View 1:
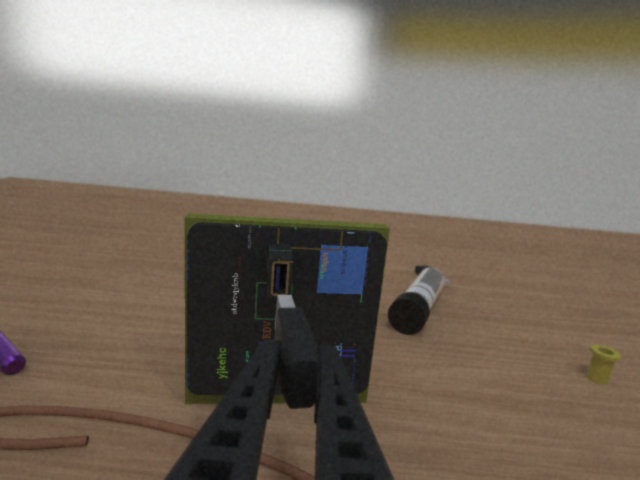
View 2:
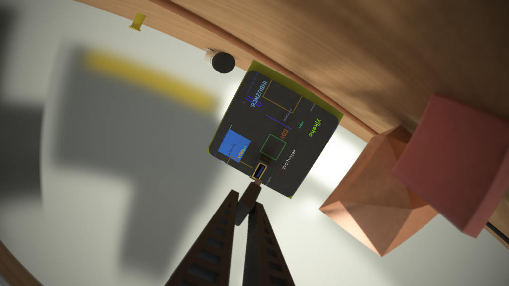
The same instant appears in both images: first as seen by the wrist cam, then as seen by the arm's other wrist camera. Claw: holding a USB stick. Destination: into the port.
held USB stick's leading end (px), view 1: (282, 311)
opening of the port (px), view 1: (280, 278)
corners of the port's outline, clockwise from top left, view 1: (274, 263), (287, 263), (285, 293), (272, 293)
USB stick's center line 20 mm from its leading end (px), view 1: (292, 345)
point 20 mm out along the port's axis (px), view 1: (282, 301)
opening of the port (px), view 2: (259, 171)
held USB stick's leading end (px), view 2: (254, 186)
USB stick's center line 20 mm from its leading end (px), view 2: (247, 199)
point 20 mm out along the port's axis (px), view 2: (256, 181)
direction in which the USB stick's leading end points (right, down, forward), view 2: [0.20, -0.17, 0.97]
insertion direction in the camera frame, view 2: [0.13, -0.22, 0.97]
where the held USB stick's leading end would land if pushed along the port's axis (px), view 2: (259, 171)
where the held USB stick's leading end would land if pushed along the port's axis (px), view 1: (280, 278)
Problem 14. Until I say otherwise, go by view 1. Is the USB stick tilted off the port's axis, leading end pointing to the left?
yes
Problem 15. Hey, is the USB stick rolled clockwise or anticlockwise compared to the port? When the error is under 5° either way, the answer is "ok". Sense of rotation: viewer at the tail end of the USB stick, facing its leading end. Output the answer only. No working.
ok
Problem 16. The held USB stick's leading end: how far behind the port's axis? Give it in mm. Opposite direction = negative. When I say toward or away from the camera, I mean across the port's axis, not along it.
0.0
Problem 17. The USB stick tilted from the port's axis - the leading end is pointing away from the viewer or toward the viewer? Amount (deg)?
1.0° toward
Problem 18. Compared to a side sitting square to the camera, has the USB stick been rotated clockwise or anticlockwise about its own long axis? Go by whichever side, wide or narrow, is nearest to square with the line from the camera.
clockwise
